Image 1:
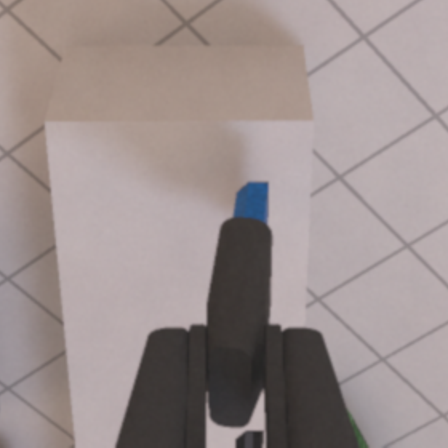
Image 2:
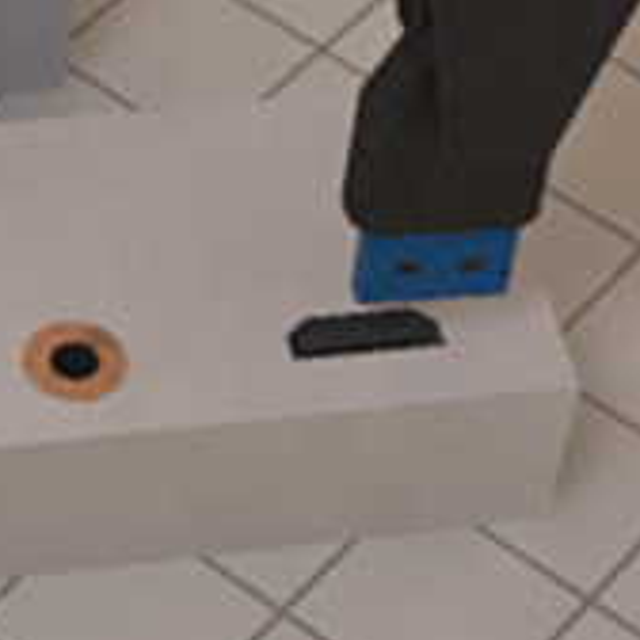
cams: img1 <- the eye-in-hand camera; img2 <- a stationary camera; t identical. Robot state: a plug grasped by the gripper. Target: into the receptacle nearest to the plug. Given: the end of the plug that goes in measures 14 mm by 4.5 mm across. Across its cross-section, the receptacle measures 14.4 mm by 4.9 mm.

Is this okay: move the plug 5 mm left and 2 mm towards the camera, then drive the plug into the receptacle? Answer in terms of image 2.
Not yet. Swing the plug's back end 7 degrees towards the camera, pivoting on its tip. Then make that move, and slide it straight in.
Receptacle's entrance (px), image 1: (251, 219)
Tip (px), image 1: (252, 220)
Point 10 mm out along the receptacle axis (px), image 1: (253, 271)
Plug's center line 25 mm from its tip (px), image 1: (232, 369)
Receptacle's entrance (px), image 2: (363, 332)
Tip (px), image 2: (425, 285)
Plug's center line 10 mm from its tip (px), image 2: (441, 201)
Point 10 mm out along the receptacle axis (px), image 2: (378, 259)
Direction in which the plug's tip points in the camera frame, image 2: [-0.09, 0.79, 0.61]
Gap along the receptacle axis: 6 mm
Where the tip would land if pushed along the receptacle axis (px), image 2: (416, 325)
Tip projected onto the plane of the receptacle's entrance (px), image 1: (251, 192)
